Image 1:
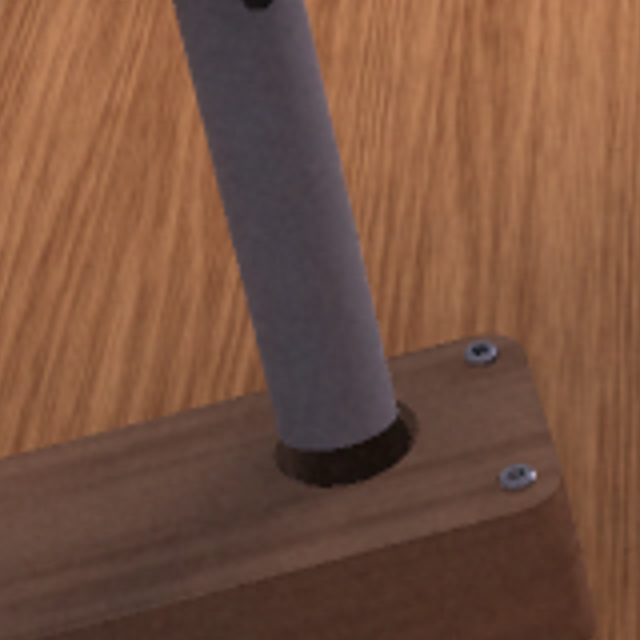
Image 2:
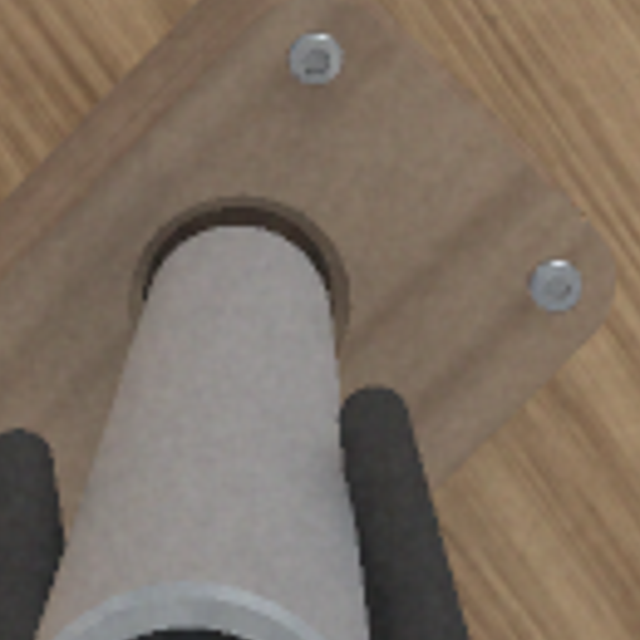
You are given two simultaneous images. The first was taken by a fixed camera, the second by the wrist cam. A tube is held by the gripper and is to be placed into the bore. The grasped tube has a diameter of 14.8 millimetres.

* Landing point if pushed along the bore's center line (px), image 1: (343, 440)
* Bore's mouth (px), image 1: (346, 440)
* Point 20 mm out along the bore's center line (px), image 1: (308, 309)
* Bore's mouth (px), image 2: (239, 303)
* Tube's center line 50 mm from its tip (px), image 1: (247, 38)
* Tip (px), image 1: (338, 422)
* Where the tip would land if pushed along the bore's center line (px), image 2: (234, 306)
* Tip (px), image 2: (237, 318)
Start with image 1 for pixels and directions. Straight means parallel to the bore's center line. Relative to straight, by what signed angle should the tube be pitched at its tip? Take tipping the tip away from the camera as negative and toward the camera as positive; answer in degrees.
-10°
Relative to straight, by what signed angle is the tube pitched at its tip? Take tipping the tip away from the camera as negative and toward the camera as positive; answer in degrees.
+10°
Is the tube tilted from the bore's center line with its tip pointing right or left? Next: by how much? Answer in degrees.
Left, 3 degrees
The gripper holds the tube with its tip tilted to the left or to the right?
The tip is tilted to the left.
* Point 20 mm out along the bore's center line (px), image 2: (262, 393)
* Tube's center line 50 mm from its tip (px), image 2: (222, 472)
